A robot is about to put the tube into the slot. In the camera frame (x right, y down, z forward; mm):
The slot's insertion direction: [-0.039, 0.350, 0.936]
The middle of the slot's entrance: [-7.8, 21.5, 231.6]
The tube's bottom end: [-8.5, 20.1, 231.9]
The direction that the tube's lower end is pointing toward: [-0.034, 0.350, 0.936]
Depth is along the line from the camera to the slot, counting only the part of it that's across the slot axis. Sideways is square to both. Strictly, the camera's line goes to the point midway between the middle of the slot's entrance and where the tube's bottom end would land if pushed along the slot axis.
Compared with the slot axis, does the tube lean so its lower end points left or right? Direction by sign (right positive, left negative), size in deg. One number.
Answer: 0
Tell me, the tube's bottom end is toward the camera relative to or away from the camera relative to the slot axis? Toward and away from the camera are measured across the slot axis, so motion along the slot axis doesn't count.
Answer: away
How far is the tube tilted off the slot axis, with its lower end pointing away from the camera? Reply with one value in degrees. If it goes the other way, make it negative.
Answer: 0
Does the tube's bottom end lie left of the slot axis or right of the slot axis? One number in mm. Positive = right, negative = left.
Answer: -0.7
